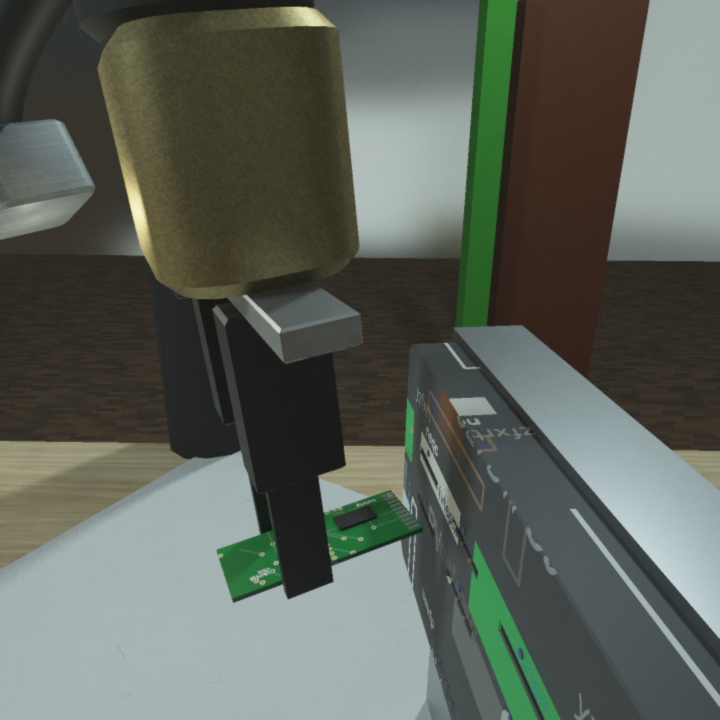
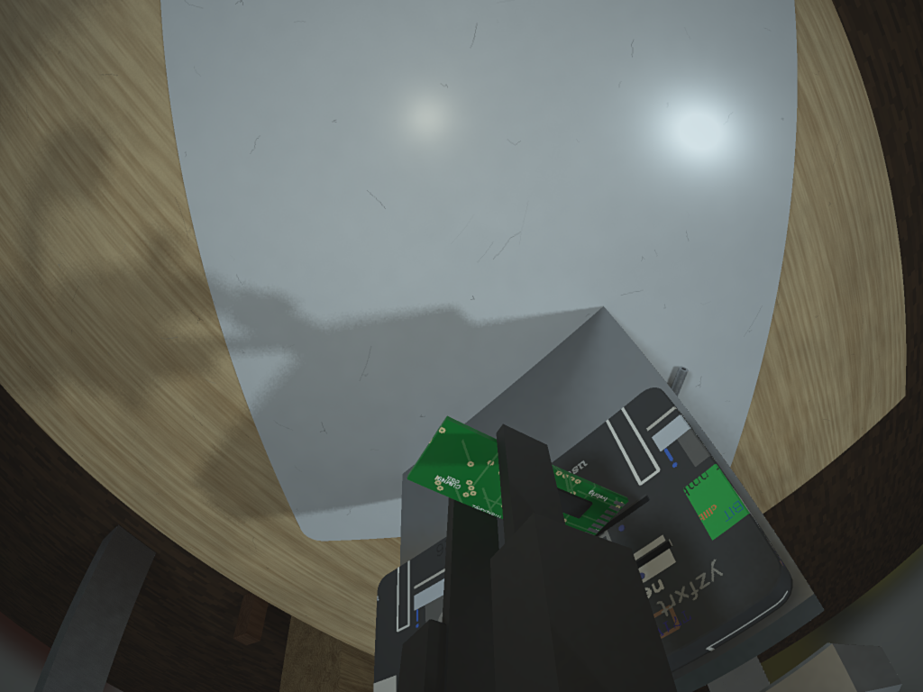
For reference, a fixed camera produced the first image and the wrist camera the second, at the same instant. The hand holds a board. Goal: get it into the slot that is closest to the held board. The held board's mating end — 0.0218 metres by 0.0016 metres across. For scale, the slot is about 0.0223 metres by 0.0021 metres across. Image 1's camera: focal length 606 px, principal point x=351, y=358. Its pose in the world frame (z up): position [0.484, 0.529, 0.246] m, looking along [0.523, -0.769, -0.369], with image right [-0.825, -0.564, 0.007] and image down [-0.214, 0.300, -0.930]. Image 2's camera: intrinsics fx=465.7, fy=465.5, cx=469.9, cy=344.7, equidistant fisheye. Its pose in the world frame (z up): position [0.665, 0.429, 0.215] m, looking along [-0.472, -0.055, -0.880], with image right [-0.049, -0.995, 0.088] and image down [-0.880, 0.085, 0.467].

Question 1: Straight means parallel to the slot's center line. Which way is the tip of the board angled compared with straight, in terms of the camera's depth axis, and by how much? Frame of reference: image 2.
Toward the camera, 12.6°
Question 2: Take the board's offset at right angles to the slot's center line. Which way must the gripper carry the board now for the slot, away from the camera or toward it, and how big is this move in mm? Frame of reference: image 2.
Away from the camera, 2.8 mm.
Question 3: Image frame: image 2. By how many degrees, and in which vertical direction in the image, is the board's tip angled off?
11.8° up
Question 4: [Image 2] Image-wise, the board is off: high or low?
Low
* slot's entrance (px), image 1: x=425, y=514
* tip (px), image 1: x=406, y=509
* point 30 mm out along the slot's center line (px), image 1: x=331, y=521
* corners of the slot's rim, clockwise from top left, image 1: x=417, y=492, x=433, y=534, x=433, y=540, x=417, y=497
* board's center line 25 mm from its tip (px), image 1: x=332, y=536
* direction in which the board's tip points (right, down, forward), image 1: [0.92, -0.24, 0.32]
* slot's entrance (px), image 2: x=617, y=518
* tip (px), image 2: x=604, y=523
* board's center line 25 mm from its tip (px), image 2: x=535, y=496
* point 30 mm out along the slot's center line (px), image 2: x=561, y=475
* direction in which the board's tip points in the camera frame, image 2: [0.87, 0.46, 0.20]
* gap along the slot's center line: 6.8 mm
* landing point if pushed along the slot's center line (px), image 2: x=615, y=532
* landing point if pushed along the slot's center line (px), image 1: x=427, y=508
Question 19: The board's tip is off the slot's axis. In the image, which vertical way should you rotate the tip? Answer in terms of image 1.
Down
